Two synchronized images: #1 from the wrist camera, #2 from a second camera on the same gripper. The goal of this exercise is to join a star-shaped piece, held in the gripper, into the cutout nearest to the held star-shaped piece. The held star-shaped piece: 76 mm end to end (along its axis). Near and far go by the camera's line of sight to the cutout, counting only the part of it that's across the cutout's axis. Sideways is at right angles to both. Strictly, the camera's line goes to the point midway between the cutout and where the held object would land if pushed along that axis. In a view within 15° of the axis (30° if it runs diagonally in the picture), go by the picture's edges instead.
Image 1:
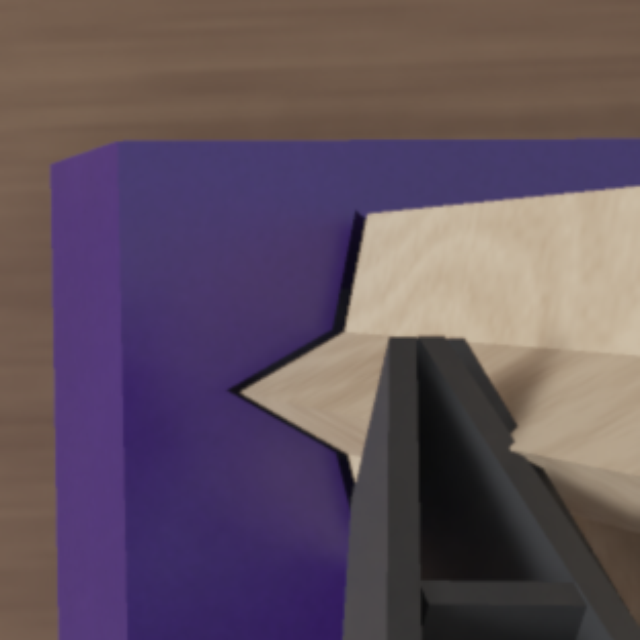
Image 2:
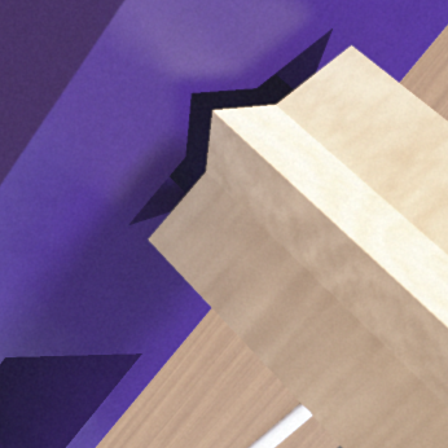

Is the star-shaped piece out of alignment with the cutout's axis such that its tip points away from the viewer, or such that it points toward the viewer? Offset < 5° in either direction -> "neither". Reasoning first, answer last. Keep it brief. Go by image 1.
Tip at (432, 393)
30 mm back along its center line: (619, 422)
If it were straight, that would be at (619, 422)
The difference has a component of 0.1 px away from the viewer
At about 16.48 px/mm, that's 0.1 / 16.48 = 0.0 mm
Its back end leans asin(0.0 / 30) = 0° that way
=> neither
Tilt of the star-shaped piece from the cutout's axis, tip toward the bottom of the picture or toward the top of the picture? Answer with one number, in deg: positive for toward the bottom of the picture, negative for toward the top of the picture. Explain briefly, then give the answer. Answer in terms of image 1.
Tip at (432, 393)
30 mm back along its center line: (619, 422)
If it were straight, that would be at (619, 422)
The difference has a component of 0.1 px toward the bottom of the picture
At about 15.85 px/mm, that's 0.1 / 15.85 = 0.0 mm
Its back end leans asin(0.0 / 30) = 0° that way
=> 0
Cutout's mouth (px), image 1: (421, 391)
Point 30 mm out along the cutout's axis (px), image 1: (600, 418)
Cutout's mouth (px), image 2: (242, 144)
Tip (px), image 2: (260, 159)
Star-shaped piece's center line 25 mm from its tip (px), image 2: (435, 321)
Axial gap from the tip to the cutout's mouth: 2.9 mm
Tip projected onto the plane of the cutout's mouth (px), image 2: (243, 143)
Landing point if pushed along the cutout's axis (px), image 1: (418, 391)
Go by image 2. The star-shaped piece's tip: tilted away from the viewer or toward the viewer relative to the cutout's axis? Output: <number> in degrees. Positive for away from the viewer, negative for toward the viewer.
0
